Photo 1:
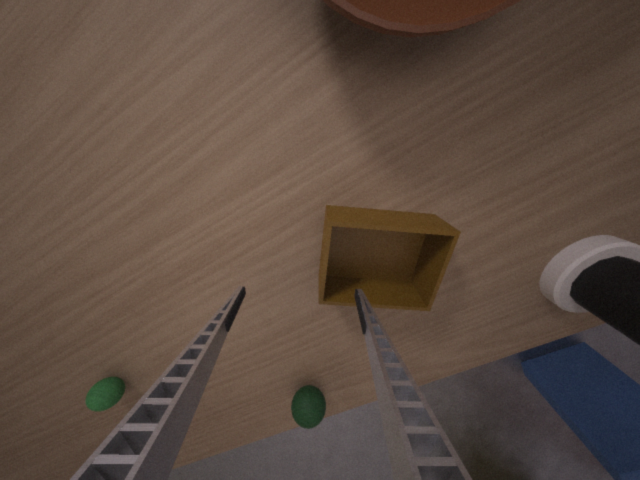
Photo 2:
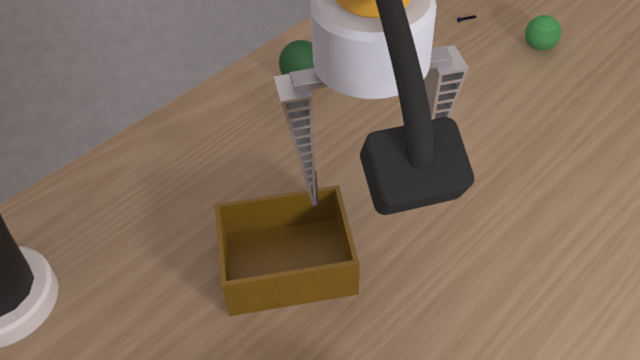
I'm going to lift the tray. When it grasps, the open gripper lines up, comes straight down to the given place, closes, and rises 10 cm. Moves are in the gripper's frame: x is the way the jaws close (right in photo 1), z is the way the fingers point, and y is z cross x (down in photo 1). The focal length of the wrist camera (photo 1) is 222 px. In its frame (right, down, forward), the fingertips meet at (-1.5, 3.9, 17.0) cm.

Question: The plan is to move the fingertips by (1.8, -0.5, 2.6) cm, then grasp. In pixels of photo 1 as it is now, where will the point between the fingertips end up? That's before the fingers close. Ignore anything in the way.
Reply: (323, 268)

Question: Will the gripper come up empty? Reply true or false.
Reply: true
